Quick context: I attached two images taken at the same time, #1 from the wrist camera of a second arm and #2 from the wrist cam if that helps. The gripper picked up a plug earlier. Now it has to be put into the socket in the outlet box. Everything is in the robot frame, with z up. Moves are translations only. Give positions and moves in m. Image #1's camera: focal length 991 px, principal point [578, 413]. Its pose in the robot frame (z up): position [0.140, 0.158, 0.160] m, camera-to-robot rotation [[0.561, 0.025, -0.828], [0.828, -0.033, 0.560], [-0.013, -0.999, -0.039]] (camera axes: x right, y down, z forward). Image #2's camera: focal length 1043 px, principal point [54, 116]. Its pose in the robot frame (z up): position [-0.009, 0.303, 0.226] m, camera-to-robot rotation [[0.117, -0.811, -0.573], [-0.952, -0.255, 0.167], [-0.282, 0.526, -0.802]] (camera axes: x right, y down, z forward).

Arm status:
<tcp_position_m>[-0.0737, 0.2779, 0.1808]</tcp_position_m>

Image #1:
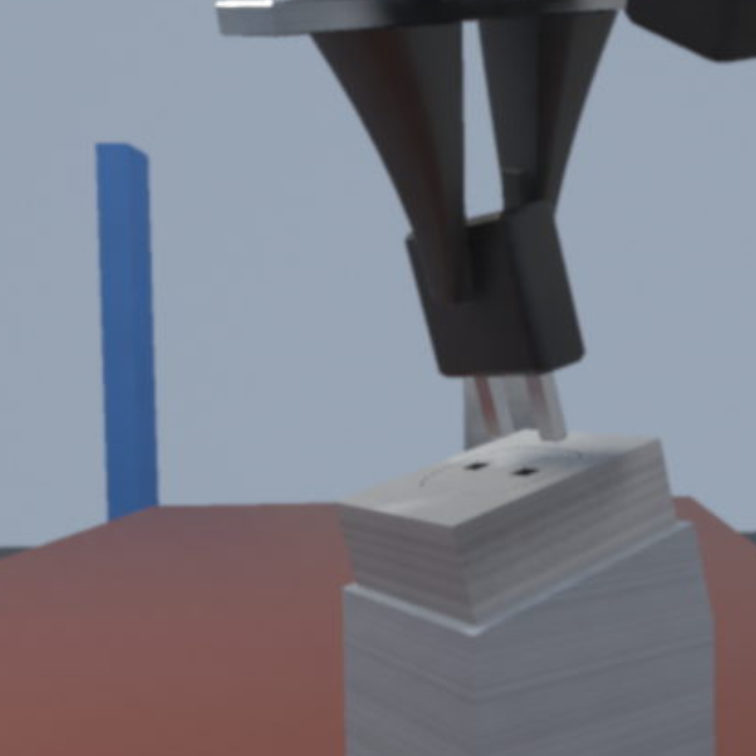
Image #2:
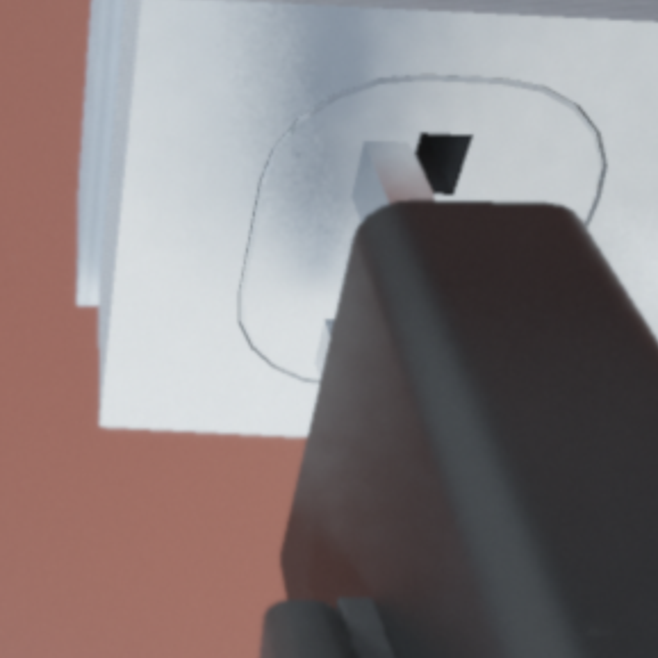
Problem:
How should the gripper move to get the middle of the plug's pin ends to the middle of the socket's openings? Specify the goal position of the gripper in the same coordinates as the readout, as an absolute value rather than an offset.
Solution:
[-0.0770, 0.2717, 0.1730]
